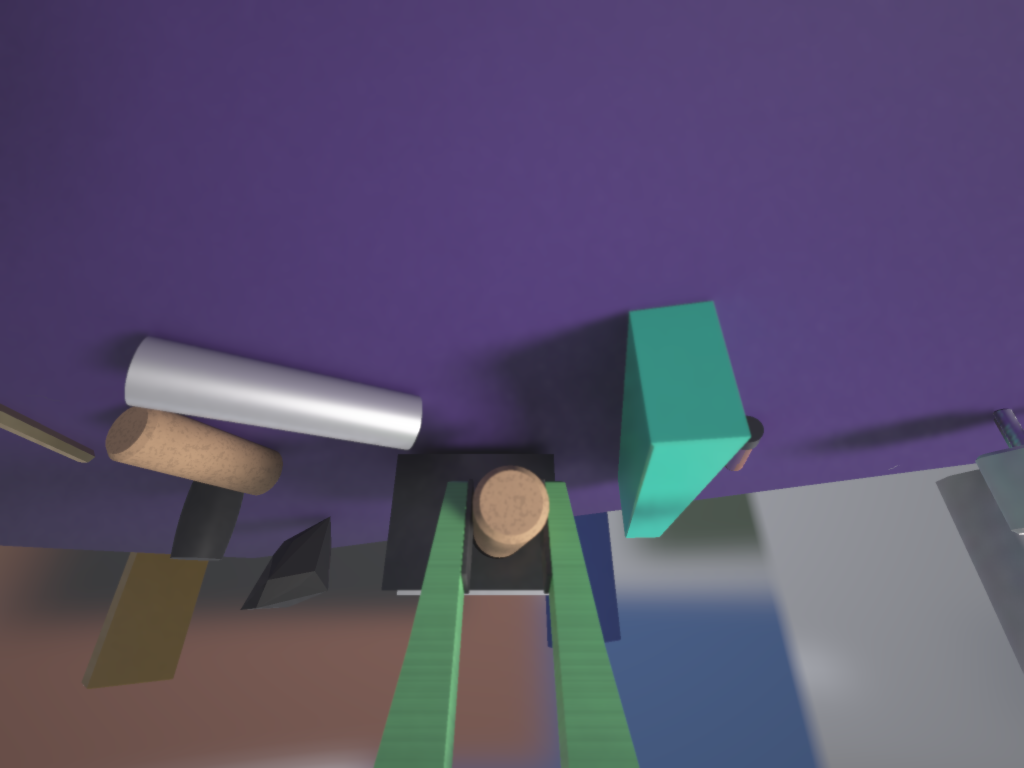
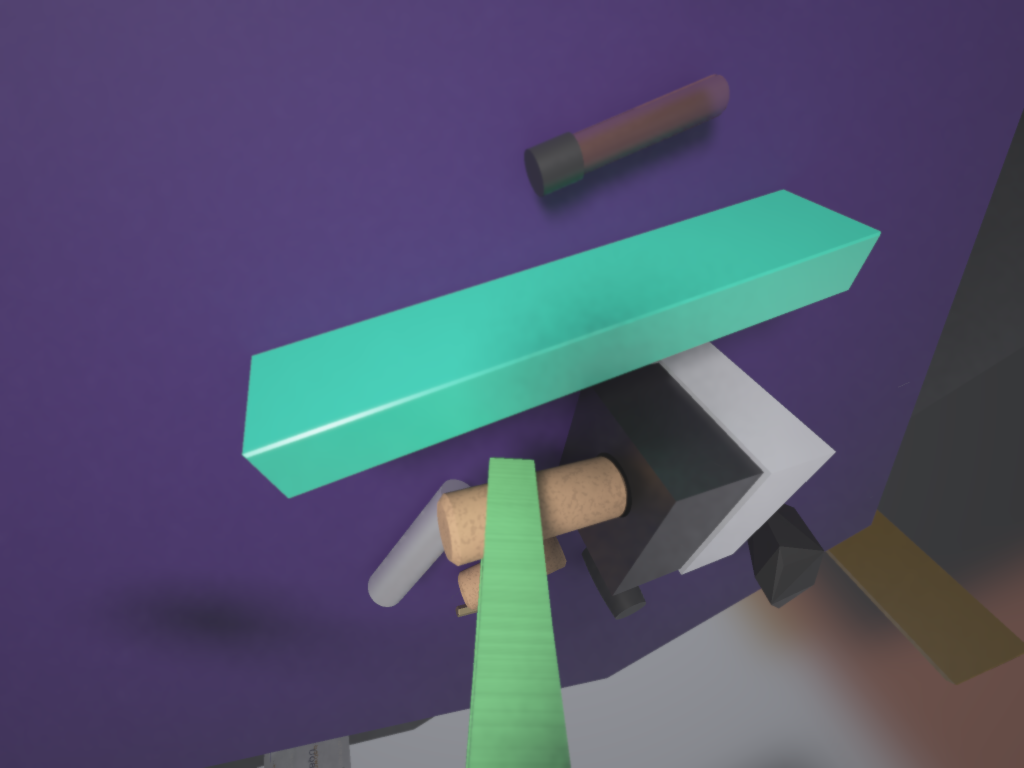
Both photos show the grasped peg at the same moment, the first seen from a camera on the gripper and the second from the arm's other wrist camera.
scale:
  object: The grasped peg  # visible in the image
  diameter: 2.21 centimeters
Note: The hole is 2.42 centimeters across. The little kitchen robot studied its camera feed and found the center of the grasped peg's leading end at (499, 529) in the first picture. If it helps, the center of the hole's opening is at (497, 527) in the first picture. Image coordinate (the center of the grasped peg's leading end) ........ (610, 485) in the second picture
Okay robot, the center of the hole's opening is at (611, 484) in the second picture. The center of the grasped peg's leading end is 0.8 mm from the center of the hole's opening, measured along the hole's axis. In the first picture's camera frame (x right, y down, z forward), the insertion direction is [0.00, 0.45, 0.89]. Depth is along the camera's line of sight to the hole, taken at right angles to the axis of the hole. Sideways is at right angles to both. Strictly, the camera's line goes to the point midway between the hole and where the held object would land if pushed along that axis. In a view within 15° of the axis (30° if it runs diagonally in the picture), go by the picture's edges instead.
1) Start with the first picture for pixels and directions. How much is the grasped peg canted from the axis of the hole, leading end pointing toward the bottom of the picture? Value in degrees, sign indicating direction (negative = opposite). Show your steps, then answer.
Leading end at (499, 529)
50 mm back along its center line: (508, 509)
If it were straight, that would be at (497, 507)
The difference has a component of 1.8 px toward the bottom of the picture
At about 3.3 px/mm, that's 1.8 / 3.3 = 0.5 mm
Its back end leans asin(0.5 / 50) = 1° that way, so its leading end points toward the top of the picture
Final answer: -1

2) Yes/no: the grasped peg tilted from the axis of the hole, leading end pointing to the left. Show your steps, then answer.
Leading end at (499, 529)
50 mm back along its center line: (508, 509)
If it were straight, that would be at (497, 507)
The difference has a component of 11.3 px to the right
At about 3.21 px/mm, that's 11.3 / 3.21 = 3.5 mm
Its back end leans asin(3.5 / 50) = 4° that way, so its leading end points to the left
Final answer: Yes
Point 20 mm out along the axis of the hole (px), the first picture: (497, 520)
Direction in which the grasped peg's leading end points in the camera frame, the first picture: [-0.07, 0.44, 0.90]
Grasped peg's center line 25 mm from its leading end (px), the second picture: (550, 501)
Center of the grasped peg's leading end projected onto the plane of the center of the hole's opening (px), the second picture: (612, 484)
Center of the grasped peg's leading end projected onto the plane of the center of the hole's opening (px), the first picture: (499, 529)
